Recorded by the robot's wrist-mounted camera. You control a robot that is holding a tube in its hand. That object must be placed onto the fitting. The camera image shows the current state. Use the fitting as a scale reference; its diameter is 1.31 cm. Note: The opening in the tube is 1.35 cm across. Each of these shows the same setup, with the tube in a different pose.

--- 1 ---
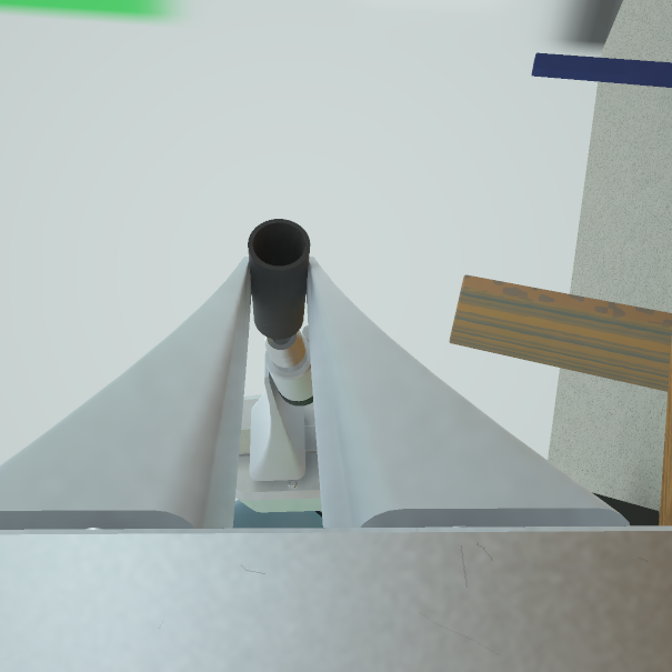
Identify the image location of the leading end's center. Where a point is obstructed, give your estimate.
(278, 317)

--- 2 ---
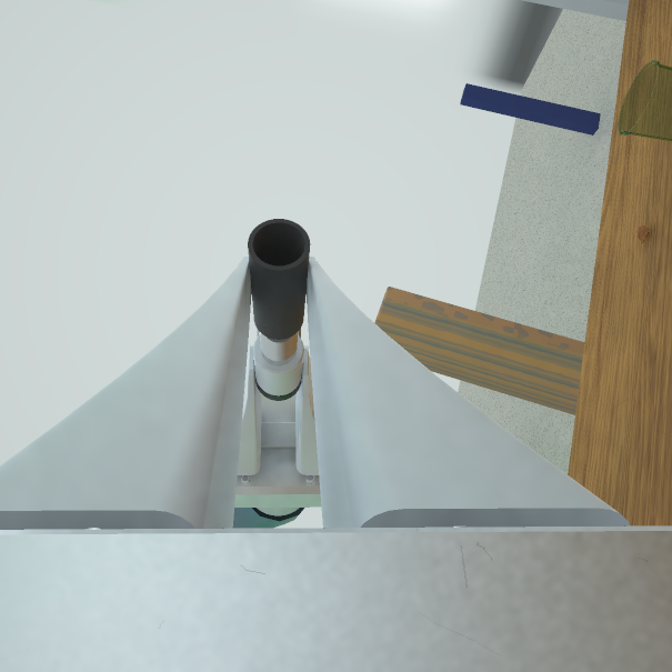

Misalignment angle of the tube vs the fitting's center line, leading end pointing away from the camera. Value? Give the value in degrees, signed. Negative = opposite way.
0

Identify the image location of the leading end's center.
(278, 317)
